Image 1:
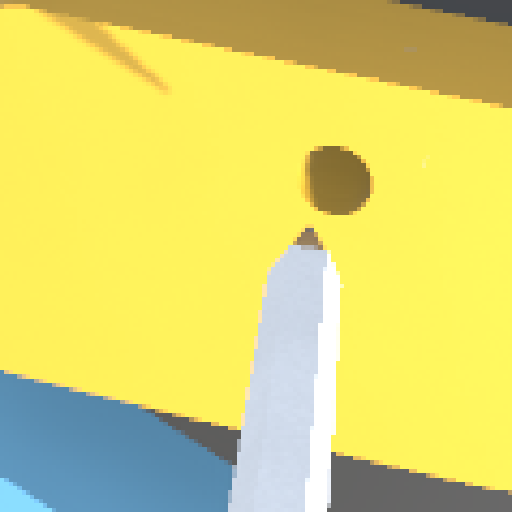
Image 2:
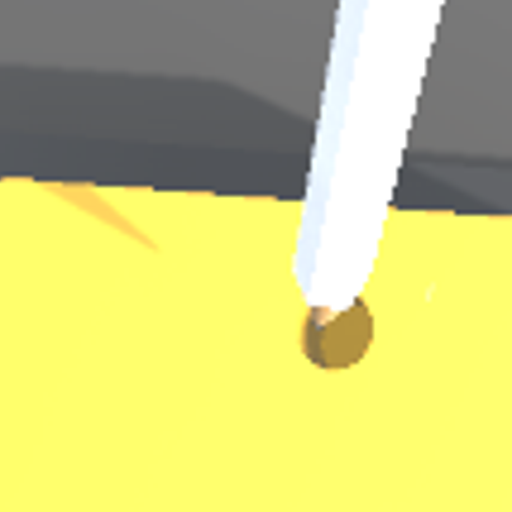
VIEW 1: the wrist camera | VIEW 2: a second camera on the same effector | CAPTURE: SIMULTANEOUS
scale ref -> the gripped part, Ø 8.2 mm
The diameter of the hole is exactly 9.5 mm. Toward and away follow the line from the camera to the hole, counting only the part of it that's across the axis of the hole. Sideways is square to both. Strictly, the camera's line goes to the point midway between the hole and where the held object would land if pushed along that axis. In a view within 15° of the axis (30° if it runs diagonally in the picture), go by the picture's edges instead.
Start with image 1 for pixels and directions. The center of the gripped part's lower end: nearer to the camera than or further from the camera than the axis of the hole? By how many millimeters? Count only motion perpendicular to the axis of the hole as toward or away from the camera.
Further, 0.7 mm

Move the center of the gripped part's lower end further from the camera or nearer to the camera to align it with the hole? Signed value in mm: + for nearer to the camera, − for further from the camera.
0.7

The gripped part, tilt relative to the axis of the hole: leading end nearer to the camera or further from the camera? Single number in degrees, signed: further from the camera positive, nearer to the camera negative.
14.9

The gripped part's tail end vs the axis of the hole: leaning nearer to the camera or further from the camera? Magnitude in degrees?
Nearer, 14.9°

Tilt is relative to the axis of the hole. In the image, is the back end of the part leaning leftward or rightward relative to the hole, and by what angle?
Rightward, 6.3°

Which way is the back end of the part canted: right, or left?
It's canted right.
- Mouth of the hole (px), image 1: [334, 180]
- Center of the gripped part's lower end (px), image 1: [309, 229]
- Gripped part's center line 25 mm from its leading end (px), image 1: [302, 293]
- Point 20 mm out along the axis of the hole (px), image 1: [293, 252]
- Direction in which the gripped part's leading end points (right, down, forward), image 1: [0.07, -0.19, 0.98]
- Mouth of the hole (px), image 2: [334, 328]
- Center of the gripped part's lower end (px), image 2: [318, 325]
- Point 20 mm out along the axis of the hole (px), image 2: [309, 312]
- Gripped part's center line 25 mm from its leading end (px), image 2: [334, 257]
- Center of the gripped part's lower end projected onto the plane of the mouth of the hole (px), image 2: [334, 335]
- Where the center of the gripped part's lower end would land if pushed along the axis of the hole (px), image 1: [334, 186]

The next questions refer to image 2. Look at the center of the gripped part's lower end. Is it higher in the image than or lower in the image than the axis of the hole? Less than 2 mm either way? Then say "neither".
neither
